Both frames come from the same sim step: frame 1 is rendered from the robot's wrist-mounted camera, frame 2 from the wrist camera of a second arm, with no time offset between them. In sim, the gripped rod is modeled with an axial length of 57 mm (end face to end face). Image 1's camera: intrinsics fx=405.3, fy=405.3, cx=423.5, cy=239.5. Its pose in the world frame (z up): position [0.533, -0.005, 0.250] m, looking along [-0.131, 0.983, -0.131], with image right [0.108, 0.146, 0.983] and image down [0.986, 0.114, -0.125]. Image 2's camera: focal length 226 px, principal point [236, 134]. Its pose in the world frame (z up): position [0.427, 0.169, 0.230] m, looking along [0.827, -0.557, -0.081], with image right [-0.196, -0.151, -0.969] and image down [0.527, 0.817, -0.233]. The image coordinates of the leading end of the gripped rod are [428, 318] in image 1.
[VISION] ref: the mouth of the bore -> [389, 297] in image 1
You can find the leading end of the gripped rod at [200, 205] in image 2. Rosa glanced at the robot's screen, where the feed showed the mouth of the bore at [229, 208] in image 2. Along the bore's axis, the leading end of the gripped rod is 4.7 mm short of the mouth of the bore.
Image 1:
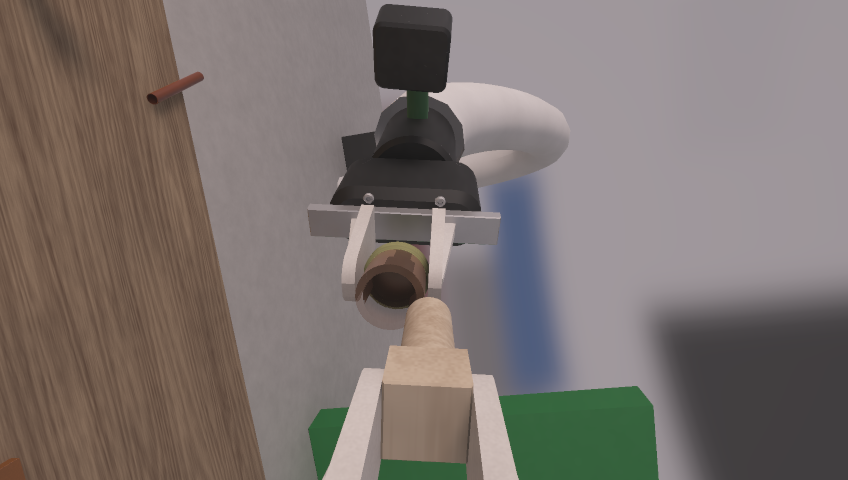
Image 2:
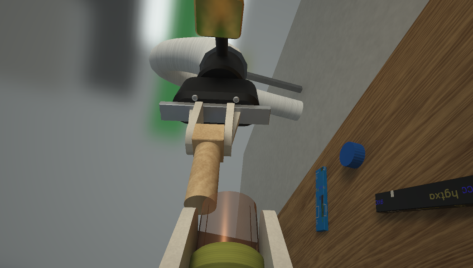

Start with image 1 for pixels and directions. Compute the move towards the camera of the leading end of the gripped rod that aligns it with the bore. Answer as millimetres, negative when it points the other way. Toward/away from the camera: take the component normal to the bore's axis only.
3.2
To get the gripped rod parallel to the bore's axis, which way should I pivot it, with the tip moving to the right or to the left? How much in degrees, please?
right, 1 degree
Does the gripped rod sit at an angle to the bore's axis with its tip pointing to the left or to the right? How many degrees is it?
left, 1 degree
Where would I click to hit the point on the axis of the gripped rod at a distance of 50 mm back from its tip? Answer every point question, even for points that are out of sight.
[426, 405]
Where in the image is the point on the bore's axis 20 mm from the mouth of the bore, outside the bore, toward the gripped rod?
[382, 320]
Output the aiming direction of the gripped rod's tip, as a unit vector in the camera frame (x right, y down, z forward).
[0.02, -0.21, 0.98]
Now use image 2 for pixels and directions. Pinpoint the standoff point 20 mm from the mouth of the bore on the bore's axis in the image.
[230, 175]
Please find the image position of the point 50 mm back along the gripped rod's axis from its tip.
[209, 141]
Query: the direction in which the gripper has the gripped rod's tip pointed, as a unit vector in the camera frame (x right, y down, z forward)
[0.00, 0.61, -0.79]
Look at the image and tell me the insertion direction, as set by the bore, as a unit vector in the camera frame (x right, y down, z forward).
[-0.01, 0.61, -0.80]
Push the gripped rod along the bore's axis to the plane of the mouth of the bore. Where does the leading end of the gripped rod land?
[198, 214]
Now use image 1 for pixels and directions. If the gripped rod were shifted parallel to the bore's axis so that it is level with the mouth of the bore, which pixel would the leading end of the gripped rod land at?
[428, 313]
